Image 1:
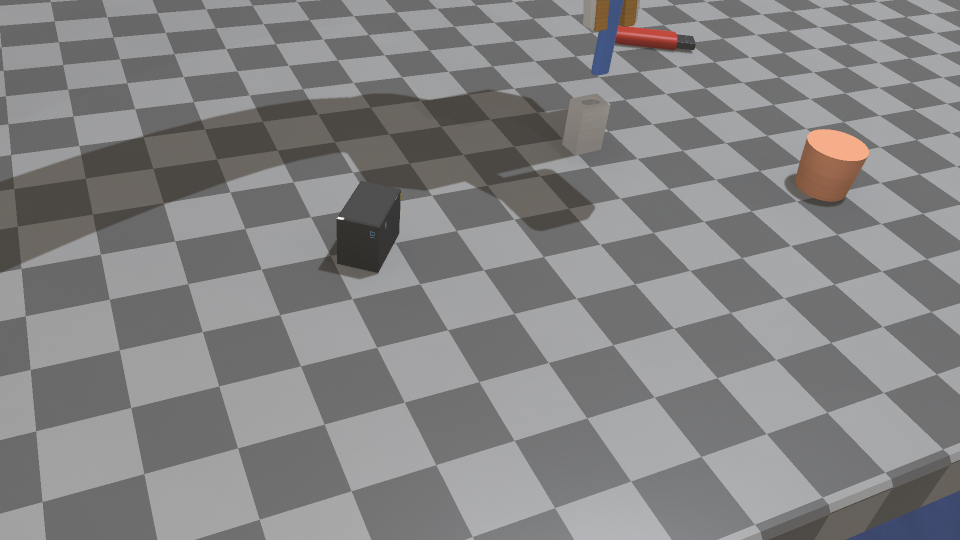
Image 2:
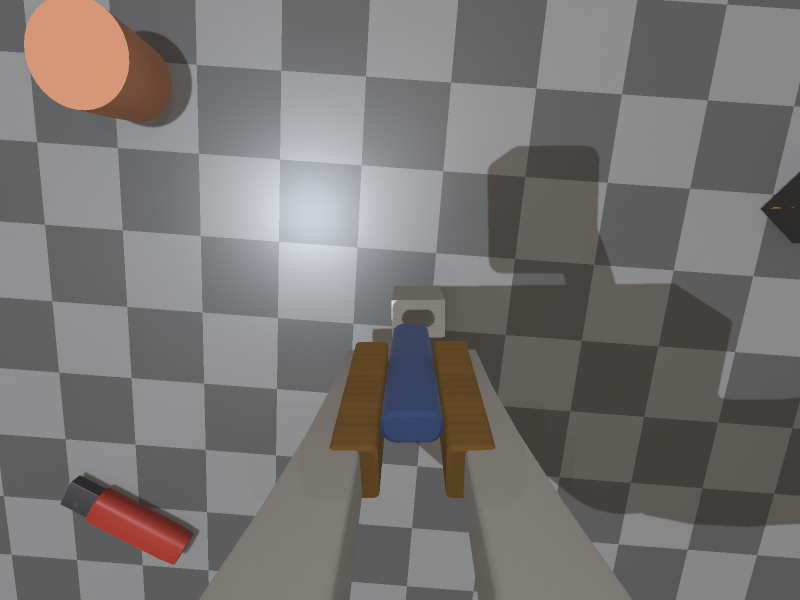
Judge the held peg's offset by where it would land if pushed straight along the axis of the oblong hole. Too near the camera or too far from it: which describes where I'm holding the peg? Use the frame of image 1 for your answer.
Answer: Too far from it.

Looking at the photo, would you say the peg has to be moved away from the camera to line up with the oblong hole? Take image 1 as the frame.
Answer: No

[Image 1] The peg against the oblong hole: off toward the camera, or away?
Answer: away

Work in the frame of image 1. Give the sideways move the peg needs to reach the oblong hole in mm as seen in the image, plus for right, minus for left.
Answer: -1.7 mm

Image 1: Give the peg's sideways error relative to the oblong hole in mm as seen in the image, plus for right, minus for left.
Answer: +1.7 mm

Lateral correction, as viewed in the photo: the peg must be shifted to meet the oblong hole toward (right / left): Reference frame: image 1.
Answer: Left
